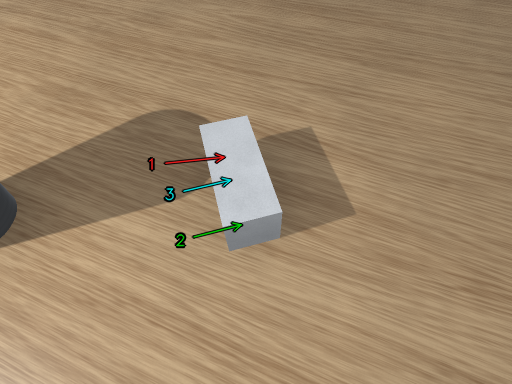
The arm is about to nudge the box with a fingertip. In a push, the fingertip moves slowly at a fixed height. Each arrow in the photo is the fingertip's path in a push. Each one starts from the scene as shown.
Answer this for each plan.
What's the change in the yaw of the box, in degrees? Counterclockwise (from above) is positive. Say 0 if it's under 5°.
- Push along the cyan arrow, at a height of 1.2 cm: -11
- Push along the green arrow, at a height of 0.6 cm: 24
